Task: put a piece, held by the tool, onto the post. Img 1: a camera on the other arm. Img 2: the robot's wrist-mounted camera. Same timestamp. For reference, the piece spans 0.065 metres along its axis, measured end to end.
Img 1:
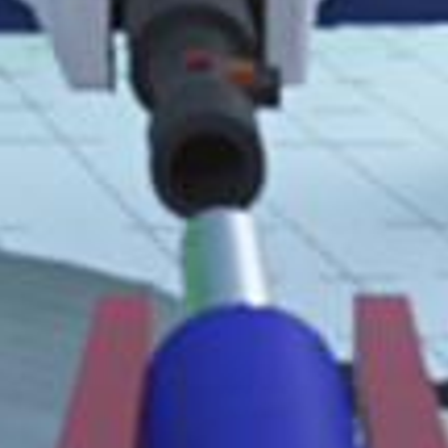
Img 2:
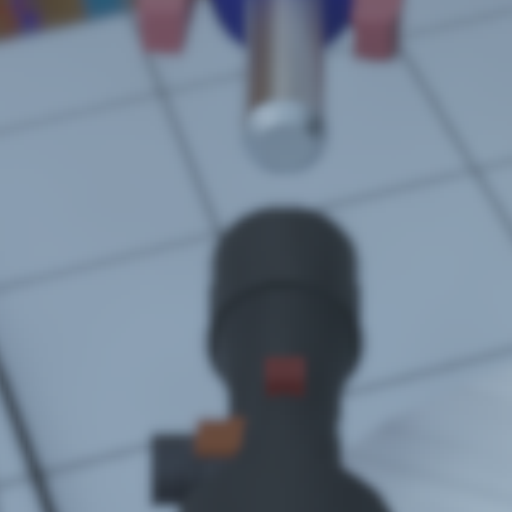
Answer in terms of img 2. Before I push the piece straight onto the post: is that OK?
Yes. It's lined up and straight, so slide it straight on.
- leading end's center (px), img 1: [208, 170]
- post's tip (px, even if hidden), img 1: [219, 242]
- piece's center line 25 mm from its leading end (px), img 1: [196, 89]
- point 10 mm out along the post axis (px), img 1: [213, 202]
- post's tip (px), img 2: [284, 146]
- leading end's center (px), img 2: [284, 265]
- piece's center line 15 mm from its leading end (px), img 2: [284, 381]
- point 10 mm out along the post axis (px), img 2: [284, 207]
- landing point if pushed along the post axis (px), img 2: [284, 146]
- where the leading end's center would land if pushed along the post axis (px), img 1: [219, 242]
